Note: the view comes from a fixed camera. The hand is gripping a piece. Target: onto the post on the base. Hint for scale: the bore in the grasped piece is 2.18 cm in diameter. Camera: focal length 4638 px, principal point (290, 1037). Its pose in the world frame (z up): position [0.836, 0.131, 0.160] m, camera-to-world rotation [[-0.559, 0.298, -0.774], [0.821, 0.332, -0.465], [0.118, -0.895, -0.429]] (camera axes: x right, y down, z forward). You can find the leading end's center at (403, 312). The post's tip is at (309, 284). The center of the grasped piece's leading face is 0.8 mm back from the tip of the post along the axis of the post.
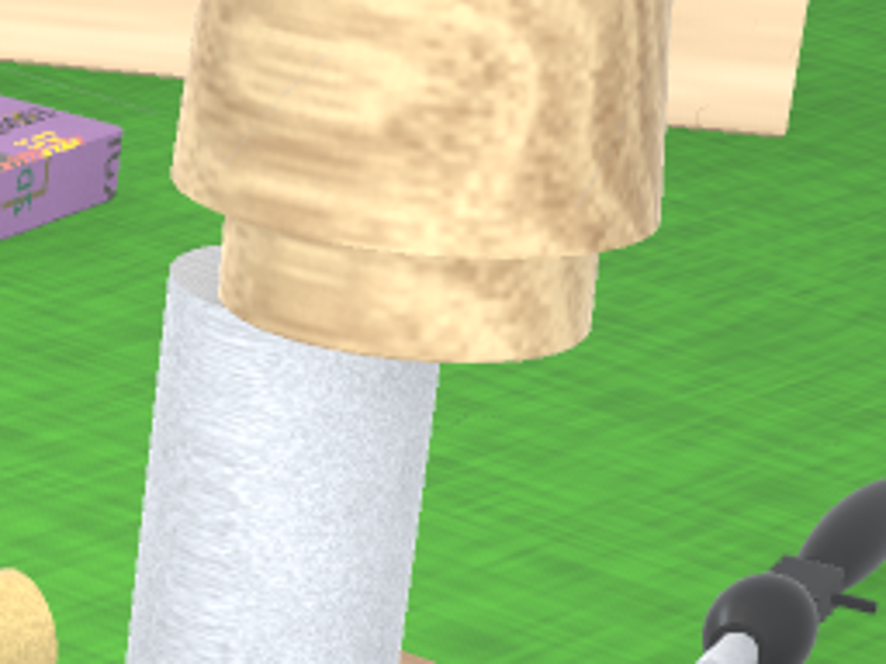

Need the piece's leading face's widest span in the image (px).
371

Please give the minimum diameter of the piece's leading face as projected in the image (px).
94

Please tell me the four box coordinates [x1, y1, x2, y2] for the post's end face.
[169, 242, 447, 329]

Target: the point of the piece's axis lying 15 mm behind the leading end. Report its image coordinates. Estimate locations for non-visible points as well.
(423, 114)

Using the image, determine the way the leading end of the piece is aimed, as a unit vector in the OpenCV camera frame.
[-0.09, 0.91, 0.40]

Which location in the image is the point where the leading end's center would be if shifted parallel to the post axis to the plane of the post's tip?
(402, 323)

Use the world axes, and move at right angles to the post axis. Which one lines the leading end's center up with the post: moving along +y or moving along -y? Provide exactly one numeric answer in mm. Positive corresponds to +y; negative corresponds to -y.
-9.9

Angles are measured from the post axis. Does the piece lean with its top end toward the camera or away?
away

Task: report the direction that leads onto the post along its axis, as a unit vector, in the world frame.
[0.00, 0.00, -1.00]

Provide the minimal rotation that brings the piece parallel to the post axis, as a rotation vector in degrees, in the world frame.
[-3, 1, 0]

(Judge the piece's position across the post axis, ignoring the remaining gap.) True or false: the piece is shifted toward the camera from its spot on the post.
True

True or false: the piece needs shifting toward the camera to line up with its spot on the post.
False

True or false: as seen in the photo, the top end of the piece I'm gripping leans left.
True

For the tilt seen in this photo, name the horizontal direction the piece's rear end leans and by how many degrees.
Left, 1.8°

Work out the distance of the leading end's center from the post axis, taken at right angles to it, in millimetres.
10.1
